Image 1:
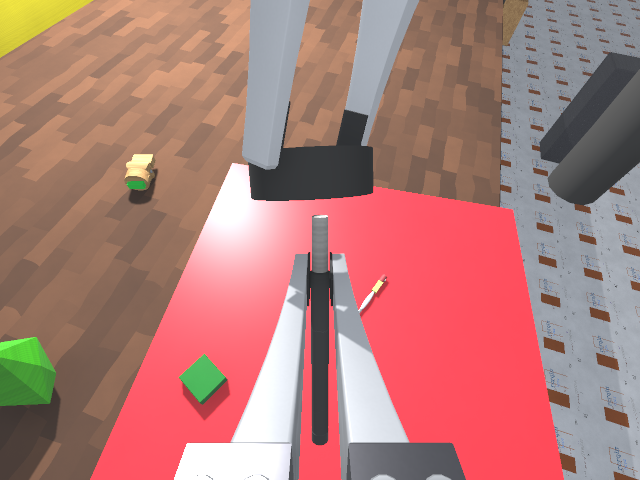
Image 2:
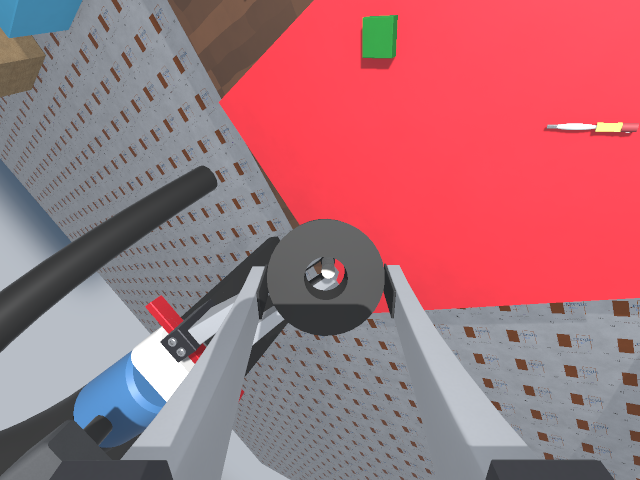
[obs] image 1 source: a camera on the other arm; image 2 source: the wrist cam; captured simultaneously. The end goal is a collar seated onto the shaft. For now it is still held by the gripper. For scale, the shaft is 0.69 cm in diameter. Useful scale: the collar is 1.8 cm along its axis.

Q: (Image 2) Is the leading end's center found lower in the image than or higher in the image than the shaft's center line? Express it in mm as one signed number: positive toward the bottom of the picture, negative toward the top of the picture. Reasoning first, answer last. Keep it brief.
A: Leading end at [325, 271], shaft at [328, 271]
Gap along the axis ≈ 8.9 mm
Pushed straight on, it lands at [325, 266]
Its miss has a component of 5.1 px toward the top of the picture
Scale that way ≈ 1.91 px/mm
Offset = 5.1 / 1.91 = 2.7 mm
Answer: -2.7
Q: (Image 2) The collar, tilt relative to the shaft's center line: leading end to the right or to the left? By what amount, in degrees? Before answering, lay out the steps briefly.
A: Leading end at [325, 271]
10 mm back along its center line: [325, 275]
If it were straight, that would be at [325, 276]
The difference has a component of 0.4 px to the right
At about 2.22 px/mm, that's 0.4 / 2.22 = 0.2 mm
Its rear end leans asin(0.2 / 10) = 1° that way, so its leading end points to the left
Answer: Left, 1°
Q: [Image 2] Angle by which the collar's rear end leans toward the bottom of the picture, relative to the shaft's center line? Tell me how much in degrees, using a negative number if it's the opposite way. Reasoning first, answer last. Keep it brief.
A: Leading end at [325, 271]
10 mm back along its center line: [325, 275]
If it were straight, that would be at [325, 276]
The difference has a component of 1.6 px toward the top of the picture
At about 2.15 px/mm, that's 1.6 / 2.15 = 0.7 mm
Its rear end leans asin(0.7 / 10) = 4° that way, so its leading end points toward the bottom of the picture
Answer: -4
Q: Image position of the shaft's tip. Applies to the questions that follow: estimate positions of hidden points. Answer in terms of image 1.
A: [320, 216]
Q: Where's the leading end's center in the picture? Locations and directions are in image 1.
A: [312, 195]
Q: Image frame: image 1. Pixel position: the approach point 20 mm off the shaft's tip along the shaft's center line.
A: [320, 168]
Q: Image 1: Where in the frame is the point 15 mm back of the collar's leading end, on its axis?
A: [310, 158]
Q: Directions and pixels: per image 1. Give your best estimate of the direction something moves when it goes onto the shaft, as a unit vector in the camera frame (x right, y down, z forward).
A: [0.00, 0.97, 0.26]
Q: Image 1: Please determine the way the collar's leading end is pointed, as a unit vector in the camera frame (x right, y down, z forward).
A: [0.05, 0.98, 0.20]
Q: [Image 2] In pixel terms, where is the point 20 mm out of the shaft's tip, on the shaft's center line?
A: [328, 283]
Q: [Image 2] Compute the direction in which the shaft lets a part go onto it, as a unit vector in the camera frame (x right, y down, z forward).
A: [0.01, -0.16, 0.99]
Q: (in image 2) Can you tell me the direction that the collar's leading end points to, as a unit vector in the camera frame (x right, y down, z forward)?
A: [-0.01, -0.08, 1.00]
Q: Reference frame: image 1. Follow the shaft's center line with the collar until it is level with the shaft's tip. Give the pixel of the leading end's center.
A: [312, 216]
